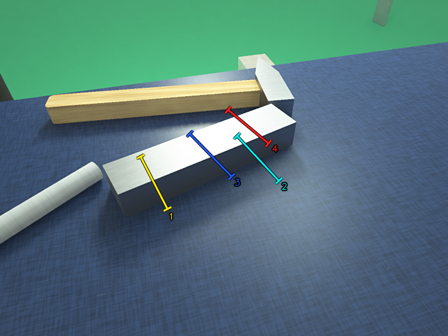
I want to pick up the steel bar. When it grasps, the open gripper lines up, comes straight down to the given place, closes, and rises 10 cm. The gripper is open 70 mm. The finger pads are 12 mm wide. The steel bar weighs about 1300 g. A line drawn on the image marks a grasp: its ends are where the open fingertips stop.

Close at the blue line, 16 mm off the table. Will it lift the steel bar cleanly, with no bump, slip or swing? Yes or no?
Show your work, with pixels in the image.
Open fingertips: (189, 133) and (231, 176)
Way in: clear.
The fingers overlap it by 11 mm from their tips.
Width at the pads: 37 mm
Once gripped, the pads press on it head-on.
Weight: about 1300 g
Center of mass: (207, 153), 0 mm horizontally from the middle of where it's gripped
The pads can hold that.
Answer: Yes
